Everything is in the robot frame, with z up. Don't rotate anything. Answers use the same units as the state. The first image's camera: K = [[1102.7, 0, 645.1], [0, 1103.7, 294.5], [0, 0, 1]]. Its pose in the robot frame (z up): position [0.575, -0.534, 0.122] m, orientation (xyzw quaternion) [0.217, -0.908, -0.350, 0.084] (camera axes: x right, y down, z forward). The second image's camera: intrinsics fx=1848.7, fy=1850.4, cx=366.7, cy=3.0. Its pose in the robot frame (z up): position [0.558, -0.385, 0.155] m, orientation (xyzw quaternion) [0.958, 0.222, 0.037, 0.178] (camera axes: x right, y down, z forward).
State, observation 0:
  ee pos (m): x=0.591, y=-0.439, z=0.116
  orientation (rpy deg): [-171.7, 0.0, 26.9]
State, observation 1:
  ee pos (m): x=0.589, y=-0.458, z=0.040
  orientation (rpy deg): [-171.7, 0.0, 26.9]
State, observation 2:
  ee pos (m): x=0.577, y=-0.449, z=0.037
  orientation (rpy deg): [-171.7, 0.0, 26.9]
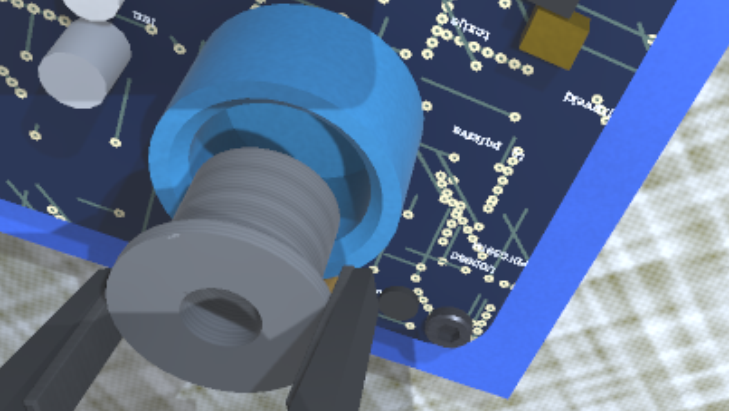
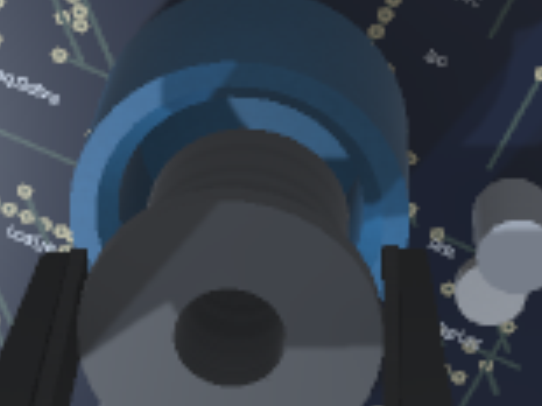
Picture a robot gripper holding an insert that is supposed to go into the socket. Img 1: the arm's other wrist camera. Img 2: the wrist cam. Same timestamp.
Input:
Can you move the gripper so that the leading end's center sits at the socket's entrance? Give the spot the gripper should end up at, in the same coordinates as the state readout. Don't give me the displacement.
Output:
x=0.577, y=-0.450, z=0.035
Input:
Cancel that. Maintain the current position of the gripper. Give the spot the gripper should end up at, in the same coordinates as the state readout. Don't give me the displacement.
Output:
x=0.577, y=-0.449, z=0.037
